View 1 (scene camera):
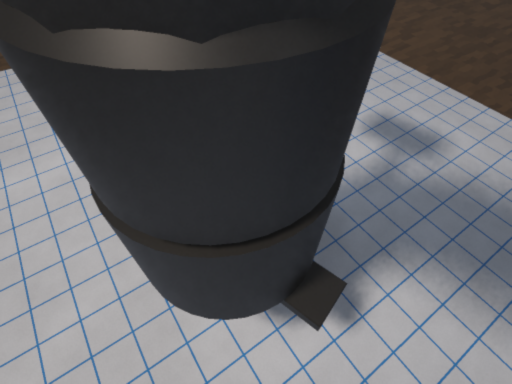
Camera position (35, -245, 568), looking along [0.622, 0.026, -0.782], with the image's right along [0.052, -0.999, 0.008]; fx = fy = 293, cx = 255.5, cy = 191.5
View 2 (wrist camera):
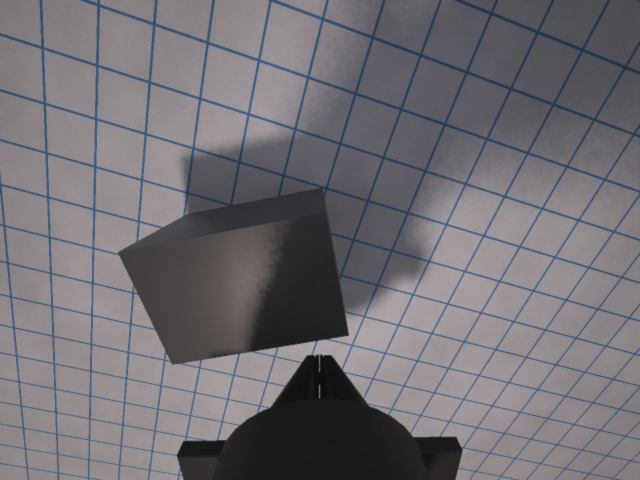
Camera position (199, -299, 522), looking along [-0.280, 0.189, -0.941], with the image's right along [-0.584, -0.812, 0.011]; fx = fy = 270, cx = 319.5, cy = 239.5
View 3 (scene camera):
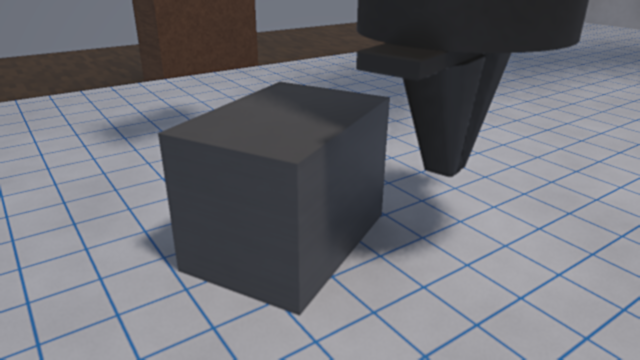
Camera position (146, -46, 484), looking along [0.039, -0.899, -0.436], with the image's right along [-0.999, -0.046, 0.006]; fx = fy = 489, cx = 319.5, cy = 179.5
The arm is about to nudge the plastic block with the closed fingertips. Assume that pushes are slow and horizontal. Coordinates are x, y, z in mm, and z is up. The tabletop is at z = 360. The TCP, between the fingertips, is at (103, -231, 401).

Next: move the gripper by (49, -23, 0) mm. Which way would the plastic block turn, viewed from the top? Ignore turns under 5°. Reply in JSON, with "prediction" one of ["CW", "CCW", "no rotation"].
{"prediction": "CCW"}

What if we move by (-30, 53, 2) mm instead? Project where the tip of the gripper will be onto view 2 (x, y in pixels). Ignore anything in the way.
(278, 433)

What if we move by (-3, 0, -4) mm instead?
(322, 361)

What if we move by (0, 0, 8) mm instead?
(319, 374)

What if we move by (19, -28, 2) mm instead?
(341, 318)

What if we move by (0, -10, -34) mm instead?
(330, 318)

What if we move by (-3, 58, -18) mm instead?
(252, 384)
